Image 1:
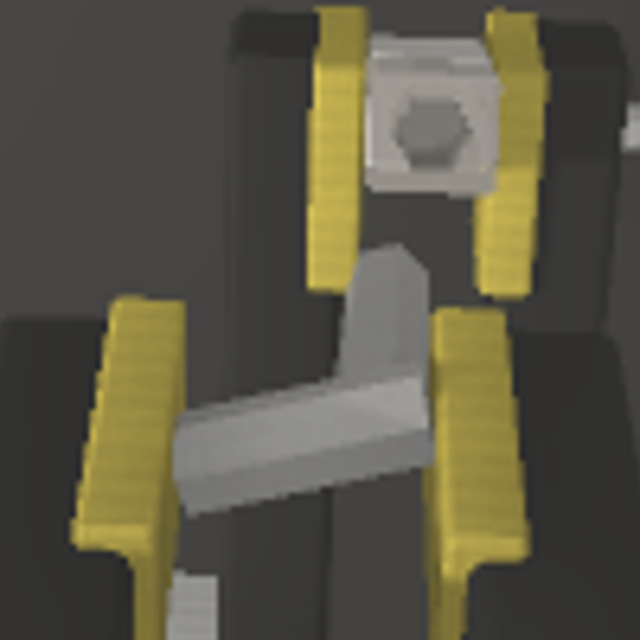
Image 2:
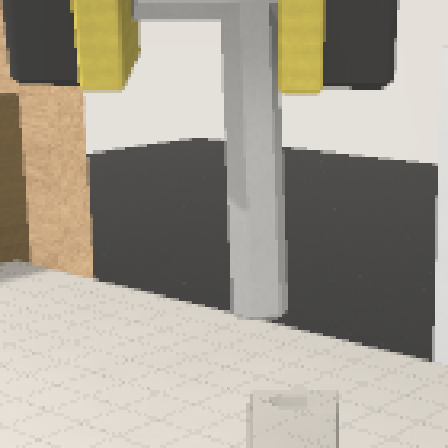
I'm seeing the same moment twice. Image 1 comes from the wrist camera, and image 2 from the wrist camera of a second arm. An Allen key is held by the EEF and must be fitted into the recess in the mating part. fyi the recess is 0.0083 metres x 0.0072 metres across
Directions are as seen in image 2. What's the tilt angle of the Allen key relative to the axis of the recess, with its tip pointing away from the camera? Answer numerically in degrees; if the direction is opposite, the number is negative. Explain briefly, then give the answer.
If it were straight, the Allen key would be seen about 79° from end-on
It's seen about 80° from end-on
Its rear end leans 80 - 79 = 1° away from the camera, so its tip points toward the camera
So: -1

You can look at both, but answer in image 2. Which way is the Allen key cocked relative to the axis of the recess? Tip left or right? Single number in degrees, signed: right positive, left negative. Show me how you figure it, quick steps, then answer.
Tip at (260, 315)
30 mm back along its center line: (251, 90)
If it were straight, that would be at (261, 90)
The difference has a component of 9.6 px left
At about 7.65 px/mm, that's 9.6 / 7.65 = 1.3 mm
Its rear end leans asin(1.3 / 30) = 2° that way, so its tip points right
So: 2

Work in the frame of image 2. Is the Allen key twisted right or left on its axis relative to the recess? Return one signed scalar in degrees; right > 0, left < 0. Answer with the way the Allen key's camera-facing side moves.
15

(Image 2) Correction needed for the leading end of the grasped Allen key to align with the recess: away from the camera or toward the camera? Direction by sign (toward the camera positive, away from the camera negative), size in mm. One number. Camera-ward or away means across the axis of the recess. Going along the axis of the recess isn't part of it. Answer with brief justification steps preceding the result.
Tip at (260, 315), recess at (293, 401)
Gap along the axis ≈ 15.1 mm
Pushed straight in, it lands at (260, 423)
Its miss has a component of 22.2 px toward the camera
Scale that way ≈ 2.01 px/mm
Offset = 22.2 / 2.01 = 11.0 mm
So: -11.0
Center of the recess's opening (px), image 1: (433, 134)
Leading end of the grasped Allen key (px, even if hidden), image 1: (387, 281)
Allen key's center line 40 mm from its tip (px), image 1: (379, 410)
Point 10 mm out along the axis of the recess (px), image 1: (438, 154)
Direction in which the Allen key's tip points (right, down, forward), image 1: [0.02, -0.11, 0.99]
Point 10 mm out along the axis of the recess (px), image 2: (294, 334)
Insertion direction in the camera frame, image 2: [-0.01, 0.99, 0.14]
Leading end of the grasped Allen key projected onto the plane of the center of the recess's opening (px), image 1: (383, 242)

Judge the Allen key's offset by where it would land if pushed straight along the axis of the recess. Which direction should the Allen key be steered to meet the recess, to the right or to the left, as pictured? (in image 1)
It should be steered to the right.

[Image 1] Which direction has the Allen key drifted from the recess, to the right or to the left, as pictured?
It has drifted to the left.
